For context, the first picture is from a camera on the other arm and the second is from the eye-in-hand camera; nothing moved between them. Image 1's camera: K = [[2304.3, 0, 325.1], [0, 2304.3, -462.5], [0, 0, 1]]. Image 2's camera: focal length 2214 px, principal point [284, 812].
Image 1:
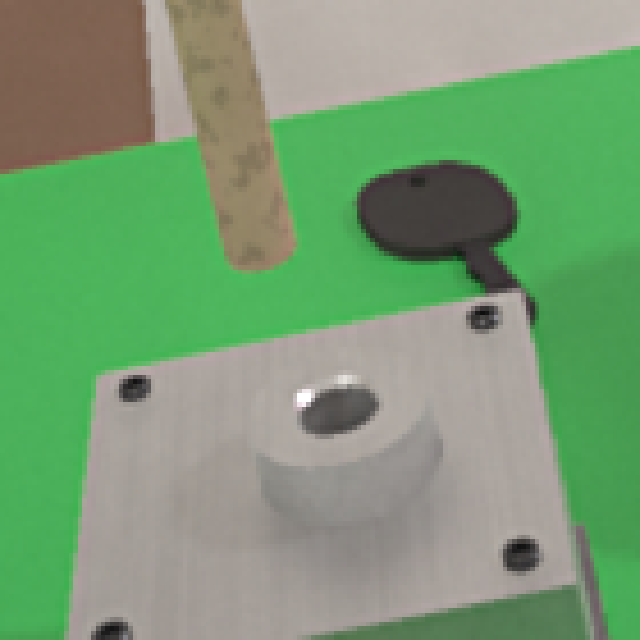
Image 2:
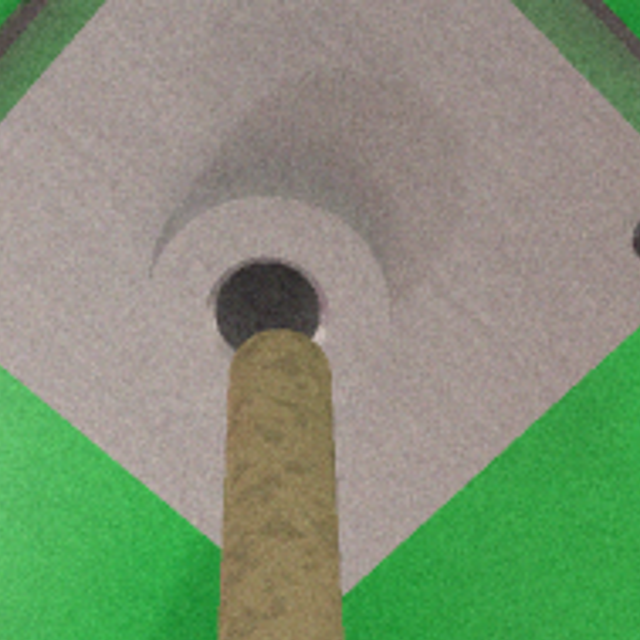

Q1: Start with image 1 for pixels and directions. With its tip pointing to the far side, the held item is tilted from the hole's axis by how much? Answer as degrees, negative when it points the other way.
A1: -2

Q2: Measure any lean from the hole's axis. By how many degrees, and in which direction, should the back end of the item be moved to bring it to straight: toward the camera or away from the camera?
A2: 2°, toward the camera
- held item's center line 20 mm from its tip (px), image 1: [226, 99]
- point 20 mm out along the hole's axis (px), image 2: [262, 407]
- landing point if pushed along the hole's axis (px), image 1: [303, 421]

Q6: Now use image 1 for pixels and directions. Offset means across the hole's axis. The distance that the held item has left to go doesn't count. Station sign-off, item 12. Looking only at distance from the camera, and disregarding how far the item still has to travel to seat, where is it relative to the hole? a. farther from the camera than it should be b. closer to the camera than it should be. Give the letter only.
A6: b

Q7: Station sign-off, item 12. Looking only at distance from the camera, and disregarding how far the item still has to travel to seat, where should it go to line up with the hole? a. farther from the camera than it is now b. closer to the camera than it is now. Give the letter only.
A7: a
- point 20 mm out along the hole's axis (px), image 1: [302, 260]
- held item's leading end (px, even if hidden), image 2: [279, 375]
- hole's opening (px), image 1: [337, 404]
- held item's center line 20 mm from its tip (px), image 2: [280, 491]

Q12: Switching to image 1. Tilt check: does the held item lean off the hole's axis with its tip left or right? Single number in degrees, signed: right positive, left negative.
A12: -1
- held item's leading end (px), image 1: [261, 254]
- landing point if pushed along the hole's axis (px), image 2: [284, 271]
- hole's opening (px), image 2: [267, 316]

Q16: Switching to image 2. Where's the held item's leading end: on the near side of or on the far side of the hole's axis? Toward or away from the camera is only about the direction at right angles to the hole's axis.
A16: near side

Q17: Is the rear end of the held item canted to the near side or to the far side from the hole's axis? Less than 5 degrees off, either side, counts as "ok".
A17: ok
